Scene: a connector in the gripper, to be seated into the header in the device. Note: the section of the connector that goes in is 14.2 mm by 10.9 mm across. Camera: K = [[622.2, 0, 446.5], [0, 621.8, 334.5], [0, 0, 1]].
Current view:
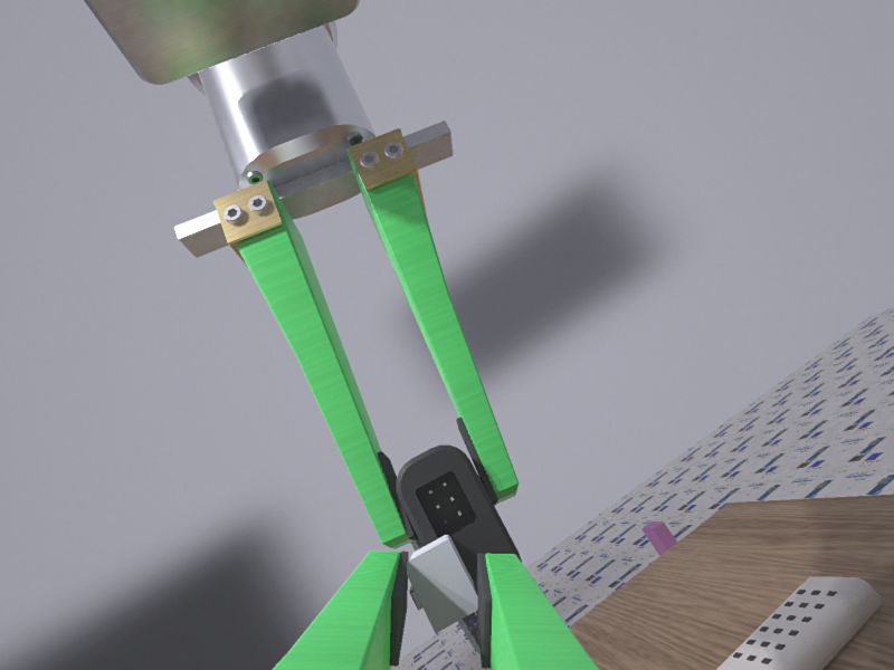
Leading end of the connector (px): (442, 569)
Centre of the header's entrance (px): (446, 505)
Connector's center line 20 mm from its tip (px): (442, 582)
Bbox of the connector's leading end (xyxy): [410, 533, 474, 607]
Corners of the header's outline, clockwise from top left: (413, 490), (452, 469), (479, 521), (440, 542)
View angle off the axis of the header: 3°
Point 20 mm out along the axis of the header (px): (446, 510)
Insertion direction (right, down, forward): [0.00, 0.22, 0.98]
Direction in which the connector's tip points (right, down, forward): [0.00, 0.22, 0.98]
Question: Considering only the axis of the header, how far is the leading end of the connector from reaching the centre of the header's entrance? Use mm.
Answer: Unclear from nearly end-on: roughly 0 to 4 mm. A side view would settle it.
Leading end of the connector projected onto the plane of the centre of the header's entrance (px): (442, 569)
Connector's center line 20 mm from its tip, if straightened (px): (441, 583)
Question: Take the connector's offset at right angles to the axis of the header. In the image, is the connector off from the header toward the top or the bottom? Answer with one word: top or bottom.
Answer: bottom
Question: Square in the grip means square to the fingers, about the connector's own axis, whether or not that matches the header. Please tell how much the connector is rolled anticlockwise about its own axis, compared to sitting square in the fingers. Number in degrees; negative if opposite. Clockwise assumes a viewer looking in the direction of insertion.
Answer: +29
